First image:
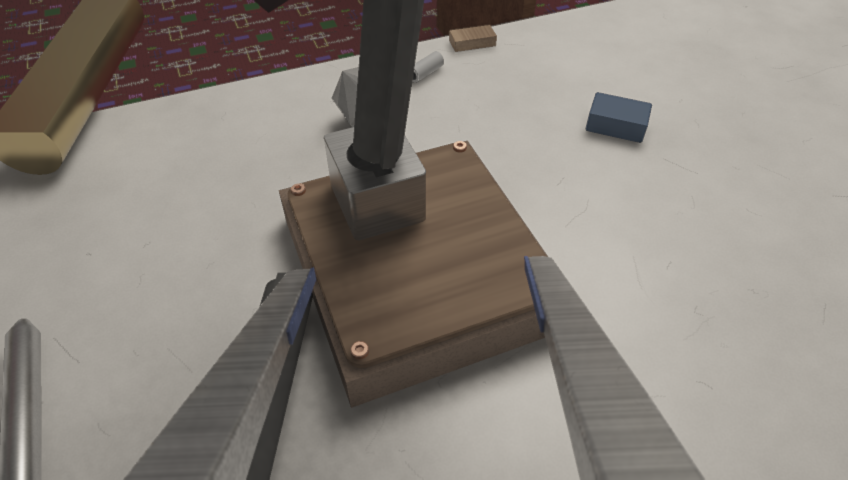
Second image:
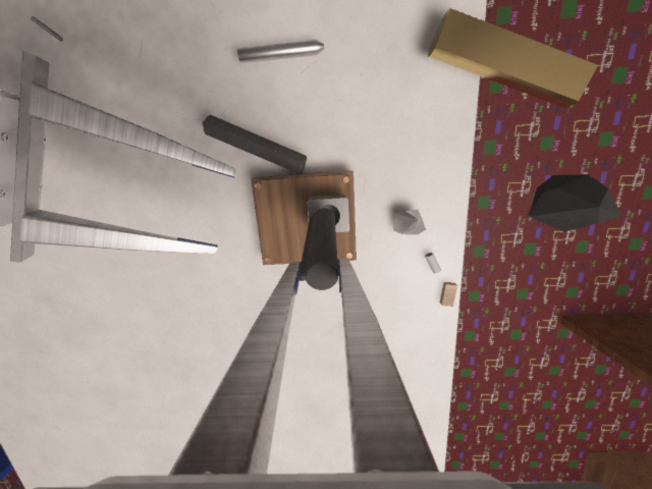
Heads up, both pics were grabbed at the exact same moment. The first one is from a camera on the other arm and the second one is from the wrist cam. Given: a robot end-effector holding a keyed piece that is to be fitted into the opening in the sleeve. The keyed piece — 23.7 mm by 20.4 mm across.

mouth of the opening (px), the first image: [373, 153]
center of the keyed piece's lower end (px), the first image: [377, 150]
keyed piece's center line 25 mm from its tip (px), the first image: [383, 97]
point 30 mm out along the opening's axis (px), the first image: [368, 93]
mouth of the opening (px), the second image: [328, 216]
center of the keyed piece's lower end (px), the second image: [324, 218]
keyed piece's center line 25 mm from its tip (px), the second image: [323, 227]
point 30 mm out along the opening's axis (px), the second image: [327, 222]
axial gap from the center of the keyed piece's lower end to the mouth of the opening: 4 mm
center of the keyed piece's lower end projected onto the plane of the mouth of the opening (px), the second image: [324, 217]
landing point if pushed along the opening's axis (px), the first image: [378, 158]
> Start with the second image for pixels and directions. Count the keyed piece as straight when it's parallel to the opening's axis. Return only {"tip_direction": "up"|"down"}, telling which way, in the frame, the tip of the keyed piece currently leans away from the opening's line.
{"tip_direction": "up"}
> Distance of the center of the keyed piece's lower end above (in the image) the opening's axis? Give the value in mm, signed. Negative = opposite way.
-1
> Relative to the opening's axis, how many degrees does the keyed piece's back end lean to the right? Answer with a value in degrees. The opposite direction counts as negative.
1
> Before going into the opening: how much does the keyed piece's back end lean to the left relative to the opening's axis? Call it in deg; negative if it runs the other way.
-1
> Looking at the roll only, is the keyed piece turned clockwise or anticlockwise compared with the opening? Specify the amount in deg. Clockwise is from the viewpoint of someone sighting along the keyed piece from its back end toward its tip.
0°
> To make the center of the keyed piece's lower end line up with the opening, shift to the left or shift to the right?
right
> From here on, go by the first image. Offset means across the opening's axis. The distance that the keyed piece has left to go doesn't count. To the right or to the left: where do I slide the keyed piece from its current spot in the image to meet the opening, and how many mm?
To the left, 2 mm
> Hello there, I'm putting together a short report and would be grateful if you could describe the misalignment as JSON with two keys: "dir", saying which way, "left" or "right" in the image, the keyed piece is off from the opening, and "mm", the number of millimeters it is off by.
{"dir": "right", "mm": 2}
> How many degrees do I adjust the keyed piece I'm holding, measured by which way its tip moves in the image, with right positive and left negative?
8°
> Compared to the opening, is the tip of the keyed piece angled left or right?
Left.
